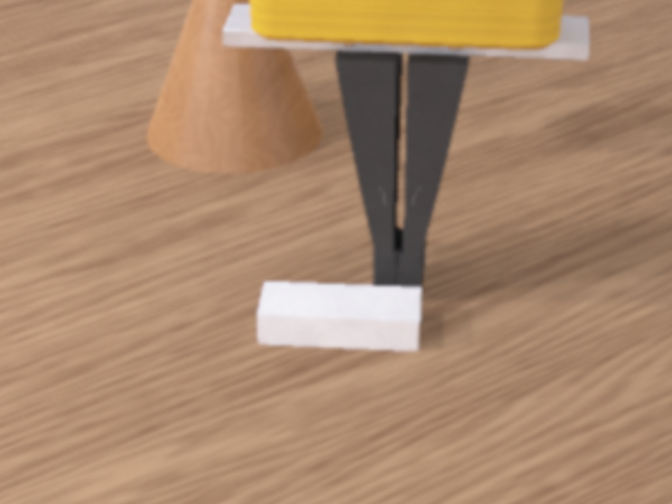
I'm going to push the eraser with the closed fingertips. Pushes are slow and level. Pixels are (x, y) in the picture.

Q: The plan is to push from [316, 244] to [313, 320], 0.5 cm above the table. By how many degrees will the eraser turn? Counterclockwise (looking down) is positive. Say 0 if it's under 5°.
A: 28
